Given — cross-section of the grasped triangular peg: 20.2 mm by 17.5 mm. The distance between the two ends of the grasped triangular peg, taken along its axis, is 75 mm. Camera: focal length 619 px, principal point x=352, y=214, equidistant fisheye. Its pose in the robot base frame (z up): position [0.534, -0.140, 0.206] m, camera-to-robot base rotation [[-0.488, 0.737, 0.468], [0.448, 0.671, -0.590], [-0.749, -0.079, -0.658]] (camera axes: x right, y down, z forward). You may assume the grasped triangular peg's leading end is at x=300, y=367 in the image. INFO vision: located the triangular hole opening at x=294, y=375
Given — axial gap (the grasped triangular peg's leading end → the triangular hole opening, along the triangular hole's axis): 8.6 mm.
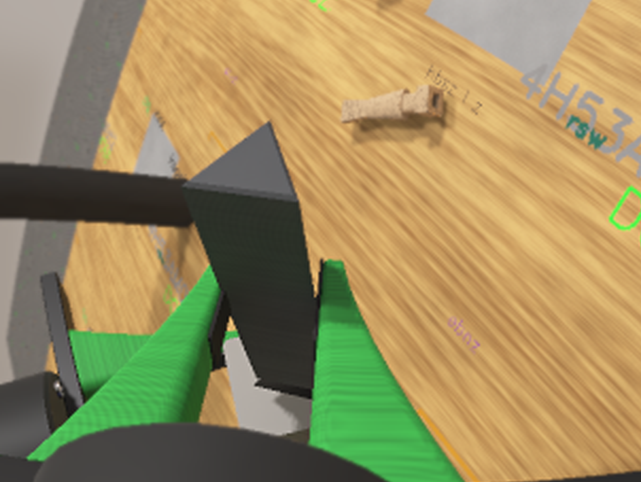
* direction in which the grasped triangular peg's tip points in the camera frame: [0.04, 0.63, 0.77]
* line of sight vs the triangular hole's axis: 27 deg
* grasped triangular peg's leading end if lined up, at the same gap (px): x=291, y=360
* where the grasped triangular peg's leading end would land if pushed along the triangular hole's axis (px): x=302, y=381
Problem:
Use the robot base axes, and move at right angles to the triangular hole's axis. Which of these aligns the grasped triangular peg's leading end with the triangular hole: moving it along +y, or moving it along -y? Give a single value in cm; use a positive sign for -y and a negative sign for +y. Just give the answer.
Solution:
0.26
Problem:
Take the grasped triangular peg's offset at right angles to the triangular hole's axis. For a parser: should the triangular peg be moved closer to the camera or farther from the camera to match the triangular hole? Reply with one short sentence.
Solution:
It should be moved farther from the camera.
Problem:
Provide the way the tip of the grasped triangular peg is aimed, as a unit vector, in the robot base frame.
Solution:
[0.81, -0.01, -0.59]
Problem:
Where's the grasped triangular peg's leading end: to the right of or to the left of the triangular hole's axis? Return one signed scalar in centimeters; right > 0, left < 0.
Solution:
0.18
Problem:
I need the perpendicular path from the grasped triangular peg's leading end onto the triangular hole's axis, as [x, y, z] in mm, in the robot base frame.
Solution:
[0.7, -2.6, 1.1]
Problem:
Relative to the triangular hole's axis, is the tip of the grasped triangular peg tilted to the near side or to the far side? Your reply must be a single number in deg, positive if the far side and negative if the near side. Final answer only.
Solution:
1
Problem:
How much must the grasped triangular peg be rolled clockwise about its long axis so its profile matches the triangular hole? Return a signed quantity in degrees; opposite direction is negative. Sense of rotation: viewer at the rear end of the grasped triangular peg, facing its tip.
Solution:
2
